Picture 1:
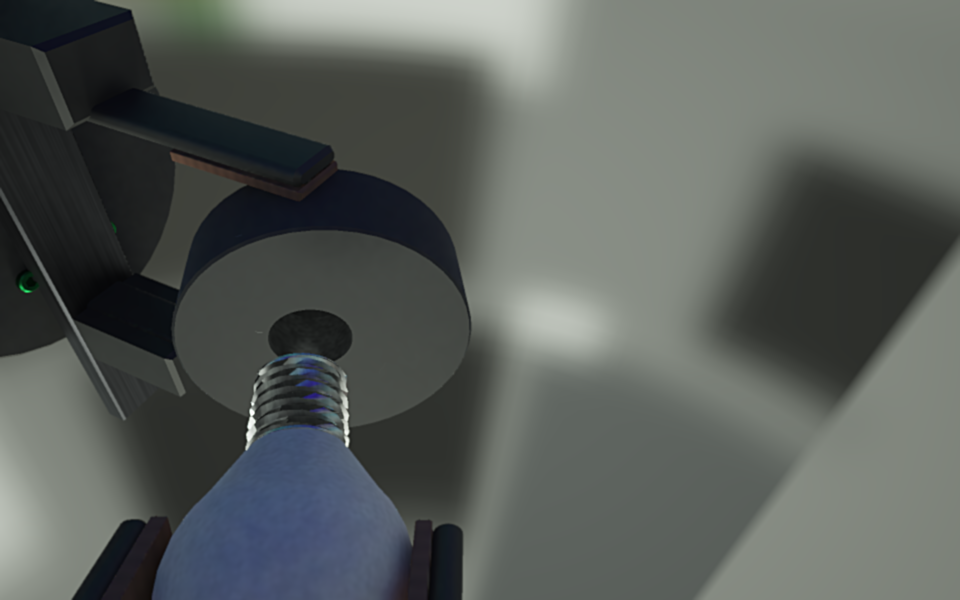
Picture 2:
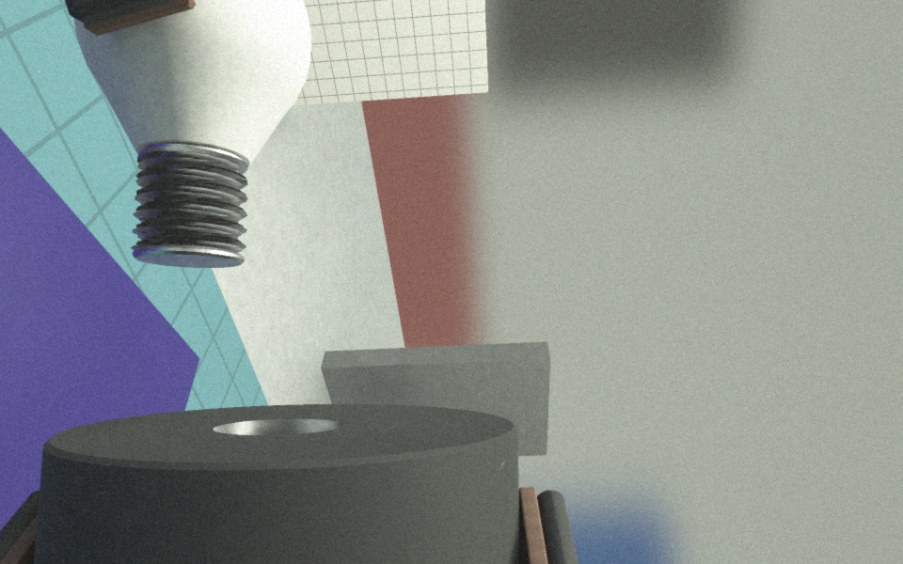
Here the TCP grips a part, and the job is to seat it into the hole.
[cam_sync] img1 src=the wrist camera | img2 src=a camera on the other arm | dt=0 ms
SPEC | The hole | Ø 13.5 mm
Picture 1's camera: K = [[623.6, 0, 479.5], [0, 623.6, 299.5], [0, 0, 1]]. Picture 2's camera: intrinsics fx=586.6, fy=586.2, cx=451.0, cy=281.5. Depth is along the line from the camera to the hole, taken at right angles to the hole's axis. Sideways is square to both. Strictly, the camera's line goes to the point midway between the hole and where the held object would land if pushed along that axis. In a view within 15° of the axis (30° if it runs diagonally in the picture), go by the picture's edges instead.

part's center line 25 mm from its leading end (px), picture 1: (292, 566)
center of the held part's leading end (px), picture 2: (190, 261)
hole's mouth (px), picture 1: (311, 339)
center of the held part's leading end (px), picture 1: (301, 380)
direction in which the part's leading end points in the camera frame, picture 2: [0.00, 0.99, -0.11]
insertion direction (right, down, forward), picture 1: [-0.17, -0.68, 0.71]
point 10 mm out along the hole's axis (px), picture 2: (283, 333)
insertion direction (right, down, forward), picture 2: [0.00, 0.99, -0.12]
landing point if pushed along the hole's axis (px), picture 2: (181, 425)
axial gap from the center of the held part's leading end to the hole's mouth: 18.1 mm

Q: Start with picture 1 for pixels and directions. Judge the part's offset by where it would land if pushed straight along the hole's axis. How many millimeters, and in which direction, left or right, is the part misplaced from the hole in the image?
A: 1.1 mm, left

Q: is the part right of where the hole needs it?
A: no

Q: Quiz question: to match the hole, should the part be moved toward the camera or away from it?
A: Away from it

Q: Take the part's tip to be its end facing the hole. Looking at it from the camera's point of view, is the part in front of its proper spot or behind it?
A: front
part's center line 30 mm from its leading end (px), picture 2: (202, 10)
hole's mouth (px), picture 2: (280, 426)
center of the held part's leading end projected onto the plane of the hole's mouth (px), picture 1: (305, 289)
